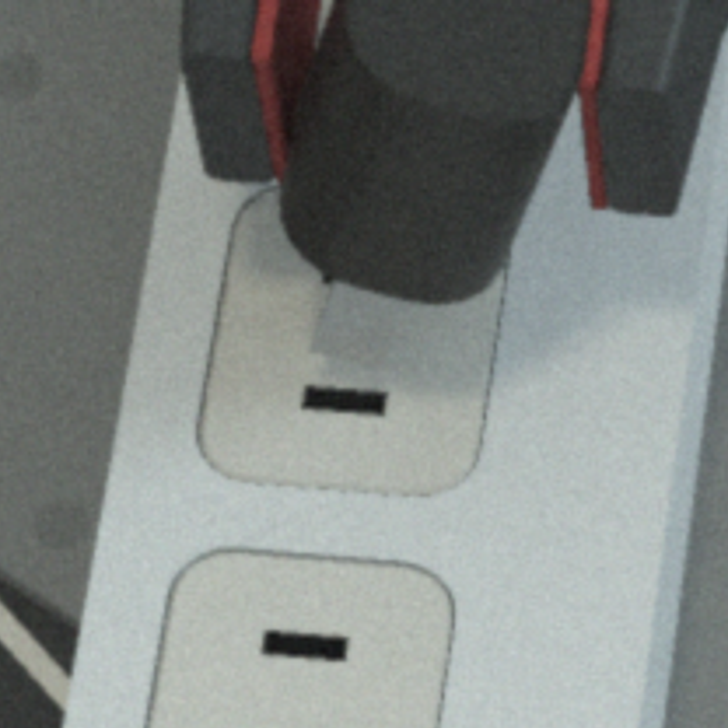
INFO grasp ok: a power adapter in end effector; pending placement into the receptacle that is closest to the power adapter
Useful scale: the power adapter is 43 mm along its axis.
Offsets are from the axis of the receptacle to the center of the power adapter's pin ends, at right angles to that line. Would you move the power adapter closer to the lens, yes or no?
Yes
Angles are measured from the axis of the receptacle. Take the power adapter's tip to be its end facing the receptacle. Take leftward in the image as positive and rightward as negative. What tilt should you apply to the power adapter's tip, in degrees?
-18°
